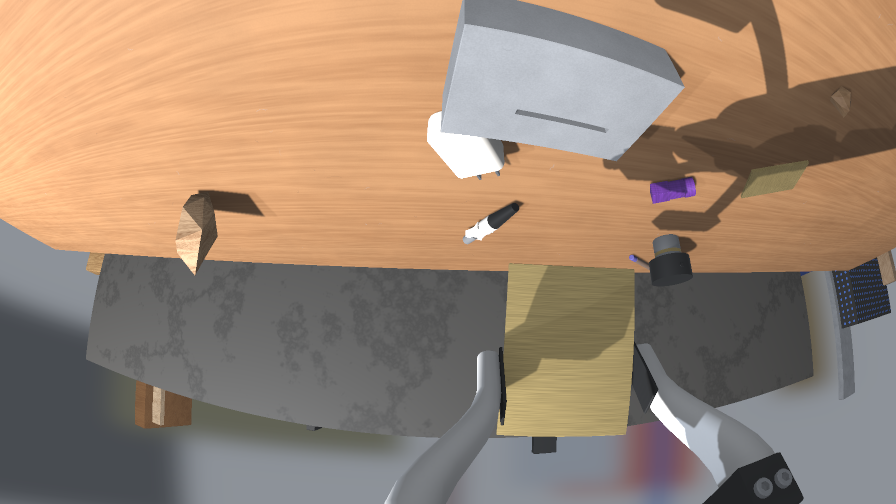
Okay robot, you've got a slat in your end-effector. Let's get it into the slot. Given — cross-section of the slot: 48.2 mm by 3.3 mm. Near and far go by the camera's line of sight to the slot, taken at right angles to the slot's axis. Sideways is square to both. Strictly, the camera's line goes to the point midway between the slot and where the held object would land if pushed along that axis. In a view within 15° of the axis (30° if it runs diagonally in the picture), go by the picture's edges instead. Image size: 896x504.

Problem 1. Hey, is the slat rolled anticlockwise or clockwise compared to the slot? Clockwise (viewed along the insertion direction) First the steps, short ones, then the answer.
Across its leading end, its midline runs from x=508, y=263 to x=632, y=269
Matched to the slot, that would run from x=512, y=260 to x=625, y=272
So it's rolled about 15° anticlockwise
Final answer: anticlockwise

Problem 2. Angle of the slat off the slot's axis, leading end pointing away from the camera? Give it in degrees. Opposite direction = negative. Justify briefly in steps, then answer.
If it were straight, the slat would be seen about 73° from end-on
It's seen about 79° from end-on
Its tail end leans 79 - 73 = 6° further from the camera, so its leading end points nearer to the camera
Final answer: -6

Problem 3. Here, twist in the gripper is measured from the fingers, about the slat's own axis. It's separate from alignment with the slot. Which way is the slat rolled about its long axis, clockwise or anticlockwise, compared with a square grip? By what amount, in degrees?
anticlockwise, 3°

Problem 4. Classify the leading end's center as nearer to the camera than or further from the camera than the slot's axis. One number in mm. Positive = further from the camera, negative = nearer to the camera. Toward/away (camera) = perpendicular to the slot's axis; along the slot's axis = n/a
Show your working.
Leading end at x=573, y=266, slot at x=564, y=121
Gap along the axis ≈ 71.7 mm
Pushed straight in, it lands at x=552, y=115
Its miss has a component of 6.9 px nearer to the camera
Scale that way ≈ 1.4 px/mm
Offset = 6.9 / 1.4 = 4.9 mm
Final answer: -4.9

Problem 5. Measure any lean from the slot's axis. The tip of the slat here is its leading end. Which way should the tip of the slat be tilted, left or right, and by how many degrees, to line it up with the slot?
Left, 6 degrees

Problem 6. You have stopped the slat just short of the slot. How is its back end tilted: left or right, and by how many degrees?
Left, 6°
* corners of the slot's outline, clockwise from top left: x=517, y=109, x=609, y=129, x=606, y=133, x=514, y=113
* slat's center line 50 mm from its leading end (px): x=566, y=405
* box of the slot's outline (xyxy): [514, 109, 609, 133]
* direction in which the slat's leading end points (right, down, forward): [0.08, -0.97, 0.24]
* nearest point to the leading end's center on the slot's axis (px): x=586, y=269
